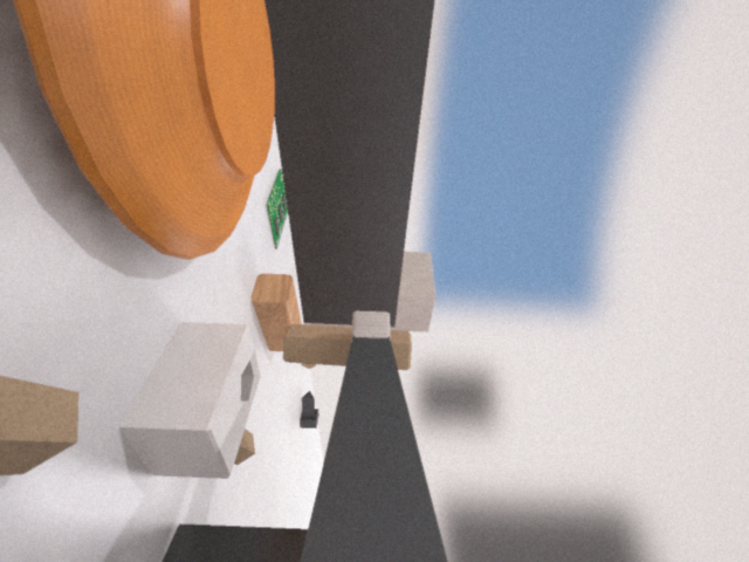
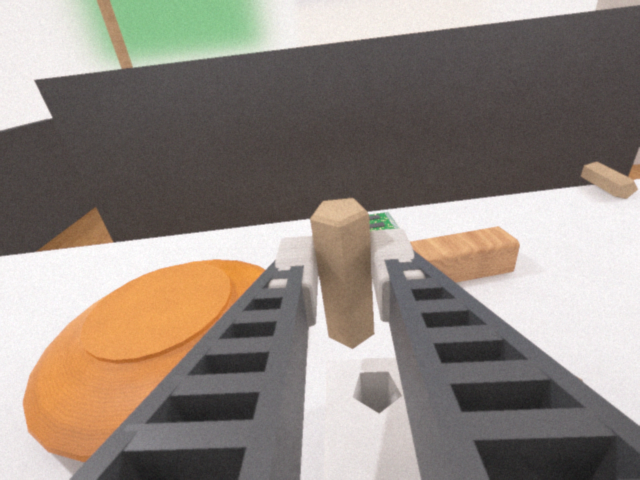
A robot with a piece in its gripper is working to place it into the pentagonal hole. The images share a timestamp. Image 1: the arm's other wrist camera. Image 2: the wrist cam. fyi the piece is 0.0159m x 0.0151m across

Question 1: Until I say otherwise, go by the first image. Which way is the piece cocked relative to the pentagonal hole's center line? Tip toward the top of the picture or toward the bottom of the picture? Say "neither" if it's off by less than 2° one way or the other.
neither
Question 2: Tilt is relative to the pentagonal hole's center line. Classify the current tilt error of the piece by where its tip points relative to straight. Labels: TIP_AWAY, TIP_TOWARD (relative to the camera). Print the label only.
TIP_AWAY
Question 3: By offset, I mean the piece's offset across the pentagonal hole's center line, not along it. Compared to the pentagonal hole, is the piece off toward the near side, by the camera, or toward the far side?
Toward the far side, 2.8 mm.
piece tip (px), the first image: (287, 344)
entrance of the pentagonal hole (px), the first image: (247, 382)
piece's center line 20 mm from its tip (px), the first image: (337, 348)
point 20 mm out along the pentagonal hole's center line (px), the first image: (300, 384)
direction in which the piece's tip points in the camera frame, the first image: [-1.00, -0.06, 0.03]
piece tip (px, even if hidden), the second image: (351, 332)
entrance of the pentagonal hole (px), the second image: (376, 389)
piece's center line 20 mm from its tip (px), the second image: (346, 288)
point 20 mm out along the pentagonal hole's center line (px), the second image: (374, 347)
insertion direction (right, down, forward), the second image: [0.11, 0.86, 0.50]
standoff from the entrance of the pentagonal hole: 13.1 mm
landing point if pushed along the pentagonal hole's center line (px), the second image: (353, 357)
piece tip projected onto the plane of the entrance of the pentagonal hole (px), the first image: (253, 343)
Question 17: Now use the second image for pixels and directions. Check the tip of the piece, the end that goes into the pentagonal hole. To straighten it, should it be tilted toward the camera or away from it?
Toward the camera
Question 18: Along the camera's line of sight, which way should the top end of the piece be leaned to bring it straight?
Away from the camera
